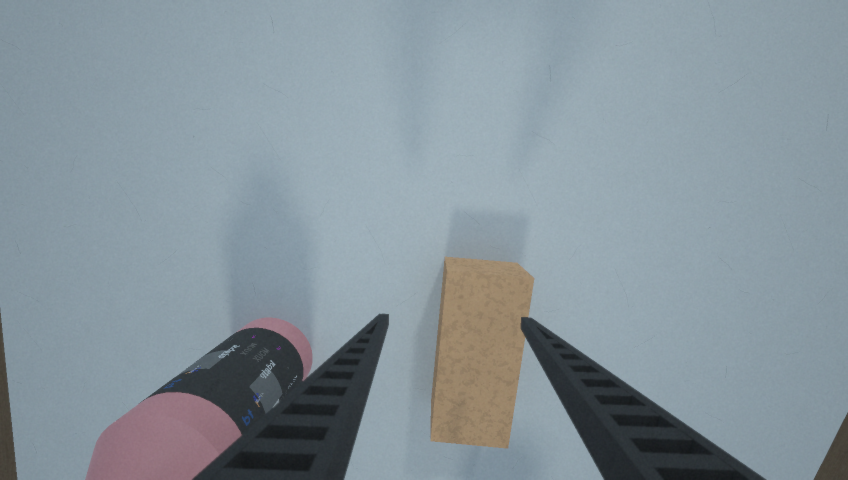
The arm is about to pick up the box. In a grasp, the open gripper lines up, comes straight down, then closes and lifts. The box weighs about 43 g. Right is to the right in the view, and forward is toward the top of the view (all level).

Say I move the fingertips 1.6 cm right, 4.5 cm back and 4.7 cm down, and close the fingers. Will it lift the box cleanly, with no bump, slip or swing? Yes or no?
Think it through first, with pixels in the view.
Open fingertips: [428, 354] and [520, 357]
Their height above the table: 2.4 cm
Way in: clear.
The fingers overlap it by 0.9 cm from their tips.
Width at the pads: 4.7 cm
Once gripped, the pads press on it head-on.
Weight: about 43 g
Center of mass: [475, 349], 0.1 cm horizontally from the middle of where it's gripped
The pads can hold that.
Answer: Yes
